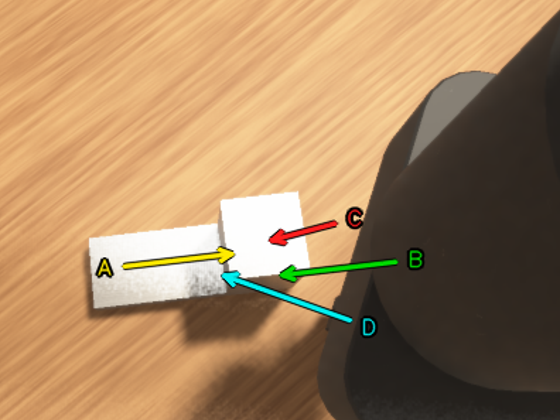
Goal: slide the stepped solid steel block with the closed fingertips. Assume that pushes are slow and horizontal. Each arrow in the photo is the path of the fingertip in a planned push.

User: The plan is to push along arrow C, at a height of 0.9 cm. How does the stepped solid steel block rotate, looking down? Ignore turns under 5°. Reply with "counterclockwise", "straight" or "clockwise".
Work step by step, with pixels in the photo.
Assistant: The push goes from (334, 223) to (272, 240).
In the photo, it goes mostly left.
The center of mass is at (229, 253). Projected to the push's height, it's at (228, 257).
The push's line passes through the center of mass.
Pushing left, through the center of mass, slides it with almost no turn.
Answer: straight
